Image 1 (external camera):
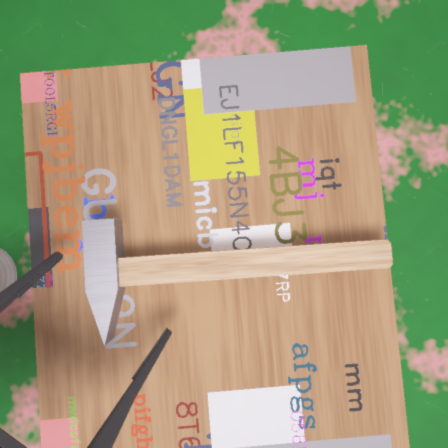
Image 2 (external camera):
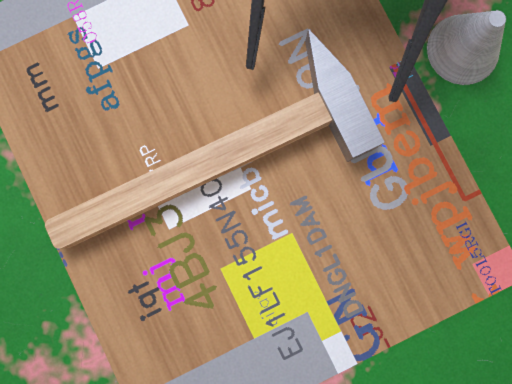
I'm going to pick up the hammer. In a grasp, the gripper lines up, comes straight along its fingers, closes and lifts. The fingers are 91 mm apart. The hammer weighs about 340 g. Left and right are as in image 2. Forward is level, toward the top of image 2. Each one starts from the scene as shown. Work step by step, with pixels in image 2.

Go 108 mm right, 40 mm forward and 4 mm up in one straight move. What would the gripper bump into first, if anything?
Path of the gripper's tip: (321, 84) to (485, 22)
Height above the table: 21 mm to 25 mm
After 39 mm, a finger hits the cone at (477, 23).
Answer: The cone

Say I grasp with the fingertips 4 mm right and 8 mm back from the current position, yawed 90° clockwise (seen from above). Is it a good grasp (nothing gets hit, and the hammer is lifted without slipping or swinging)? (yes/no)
Open fingertips: (311, 162) and (342, 31)
Their height above the table: 21 mm
Way in: clear.
The fingers overlap it by 7 mm from their tips.
They meet a corner or a slope.
That's too steep for friction to hold.
Answer: no

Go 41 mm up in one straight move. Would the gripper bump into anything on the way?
Path of the gripper's tip: (321, 84) to (329, 63)
Height above the table: 21 mm to 62 mm
Nothing is in the way.
Answer: No

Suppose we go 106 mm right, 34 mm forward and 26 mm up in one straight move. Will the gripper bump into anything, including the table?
Path of the gripper's tip: (321, 84) to (497, 16)
Height above the table: 21 mm to 47 mm
After 43 mm, a finger hits the cone at (489, 18).
Answer: Yes

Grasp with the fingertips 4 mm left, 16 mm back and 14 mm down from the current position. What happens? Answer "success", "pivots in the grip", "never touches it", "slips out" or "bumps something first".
Open fingertips: (248, 98) and (378, 128)
Their height above the table: 7 mm
Way in: clear.
The fingers overlap it by 29 mm from their tips.
Width at the pads: 53 mm
Once gripped, the pads press on it about 5° from head-on.
Weight: about 340 g
Center of mass: (322, 113)
The pads can hold that.
Answer: success
